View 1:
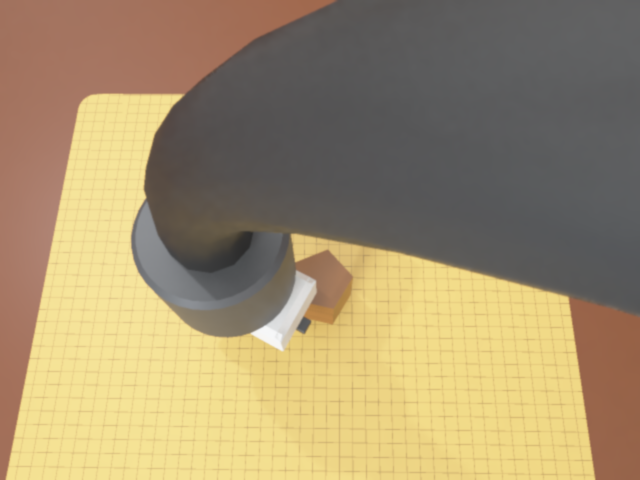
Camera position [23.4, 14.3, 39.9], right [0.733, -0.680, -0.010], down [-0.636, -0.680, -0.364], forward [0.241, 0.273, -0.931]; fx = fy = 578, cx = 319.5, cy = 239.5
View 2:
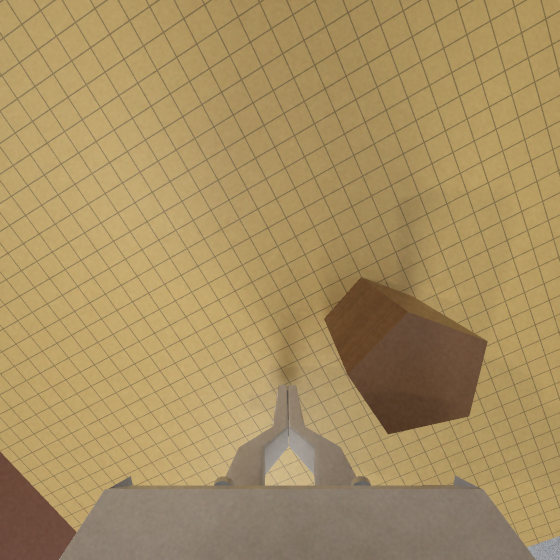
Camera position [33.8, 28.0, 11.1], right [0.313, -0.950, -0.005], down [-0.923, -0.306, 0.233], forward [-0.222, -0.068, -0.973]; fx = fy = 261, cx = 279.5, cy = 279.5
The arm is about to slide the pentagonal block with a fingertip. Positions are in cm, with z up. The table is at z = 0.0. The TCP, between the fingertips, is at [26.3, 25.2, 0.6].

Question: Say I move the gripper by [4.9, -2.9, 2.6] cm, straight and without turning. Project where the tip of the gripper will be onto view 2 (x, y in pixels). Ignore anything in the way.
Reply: [418, 347]

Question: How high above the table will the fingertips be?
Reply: 3.2 cm

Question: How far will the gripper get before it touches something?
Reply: About 2.2 cm

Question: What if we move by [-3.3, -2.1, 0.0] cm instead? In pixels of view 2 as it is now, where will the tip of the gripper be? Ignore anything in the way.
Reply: [305, 460]

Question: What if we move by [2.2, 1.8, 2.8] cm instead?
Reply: [259, 381]
